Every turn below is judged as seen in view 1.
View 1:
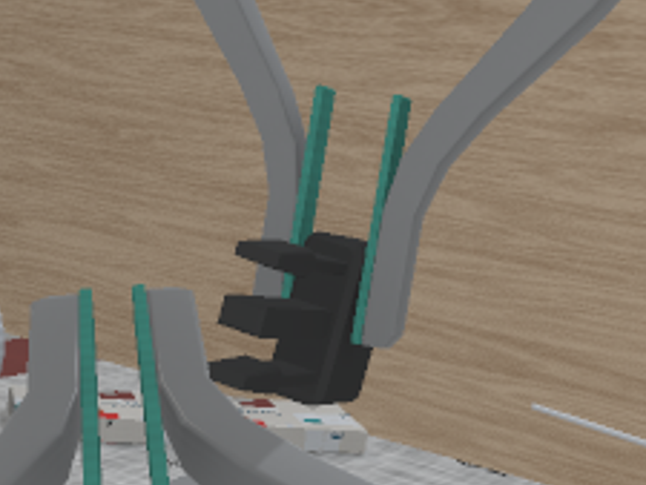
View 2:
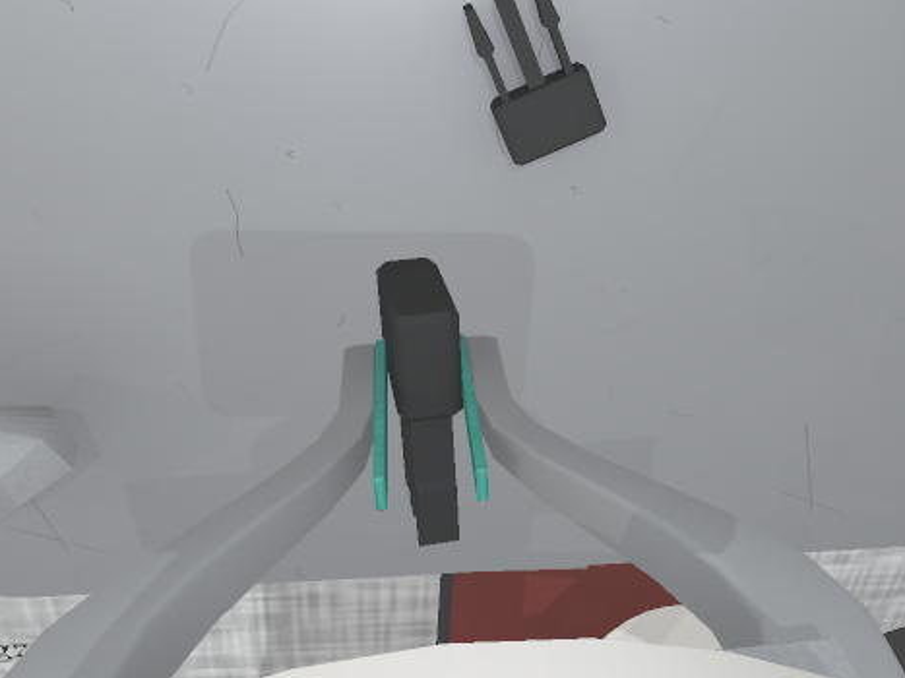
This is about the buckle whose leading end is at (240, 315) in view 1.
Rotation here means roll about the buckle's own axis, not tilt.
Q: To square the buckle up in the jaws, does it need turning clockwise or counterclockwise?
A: Counterclockwise
